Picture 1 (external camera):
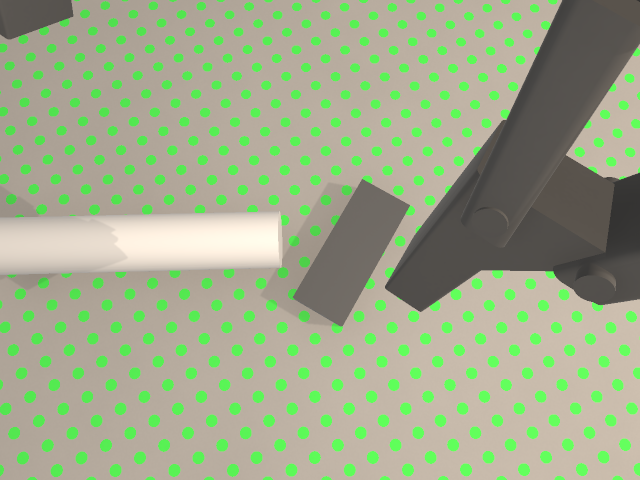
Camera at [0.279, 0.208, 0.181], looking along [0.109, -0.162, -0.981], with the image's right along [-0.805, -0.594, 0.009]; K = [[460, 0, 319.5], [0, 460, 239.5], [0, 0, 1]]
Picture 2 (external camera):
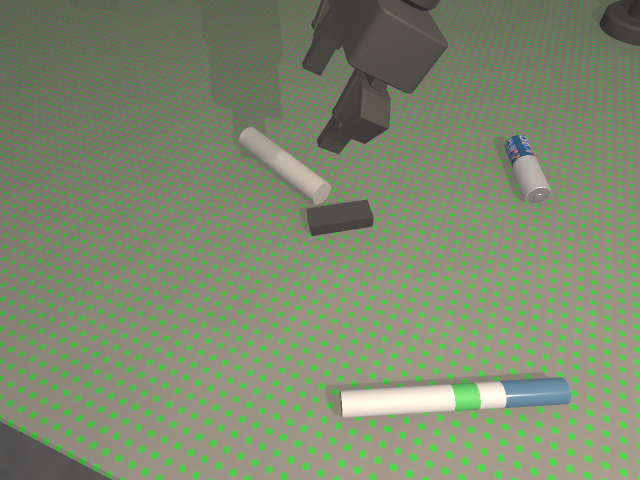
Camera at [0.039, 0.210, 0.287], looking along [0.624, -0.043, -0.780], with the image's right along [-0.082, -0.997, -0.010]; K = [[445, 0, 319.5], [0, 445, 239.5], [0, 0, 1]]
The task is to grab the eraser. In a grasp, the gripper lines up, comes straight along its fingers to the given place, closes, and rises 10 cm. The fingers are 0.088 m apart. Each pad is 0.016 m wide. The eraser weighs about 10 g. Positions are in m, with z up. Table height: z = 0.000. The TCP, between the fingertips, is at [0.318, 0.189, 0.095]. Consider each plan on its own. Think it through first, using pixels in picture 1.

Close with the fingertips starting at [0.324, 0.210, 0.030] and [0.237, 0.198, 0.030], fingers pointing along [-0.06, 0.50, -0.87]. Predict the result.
Open fingertips: [203, 255] and [441, 389]
Their height above the table: 0.030 m
Way in: clear.
Between the pads: nothing. They close 0.029 m to the side of it.
Answer: The fingers miss it, and close on air.

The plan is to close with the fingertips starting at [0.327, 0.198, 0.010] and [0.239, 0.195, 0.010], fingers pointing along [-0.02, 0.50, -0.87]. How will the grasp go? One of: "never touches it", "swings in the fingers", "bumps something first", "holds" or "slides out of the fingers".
Open fingertips: [228, 233] and [426, 369]
Their height above the table: 0.010 m
Way in: a finger hits the rod at [232, 218].
Answer: bumps something first
